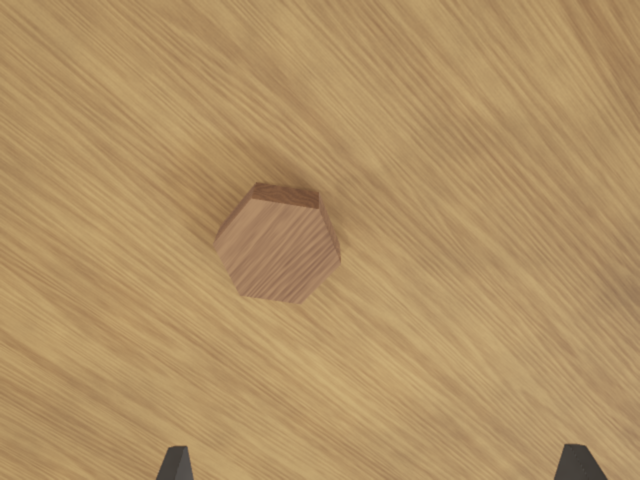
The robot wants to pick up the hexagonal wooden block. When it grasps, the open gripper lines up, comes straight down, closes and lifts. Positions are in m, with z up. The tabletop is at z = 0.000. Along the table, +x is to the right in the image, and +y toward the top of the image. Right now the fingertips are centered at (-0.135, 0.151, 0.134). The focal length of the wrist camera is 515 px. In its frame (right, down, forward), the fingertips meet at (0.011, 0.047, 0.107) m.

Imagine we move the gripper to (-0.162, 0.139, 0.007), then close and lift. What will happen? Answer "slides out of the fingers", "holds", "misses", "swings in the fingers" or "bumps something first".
holds

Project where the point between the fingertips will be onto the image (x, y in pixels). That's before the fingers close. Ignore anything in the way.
(283, 232)

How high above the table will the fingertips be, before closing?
0.007 m
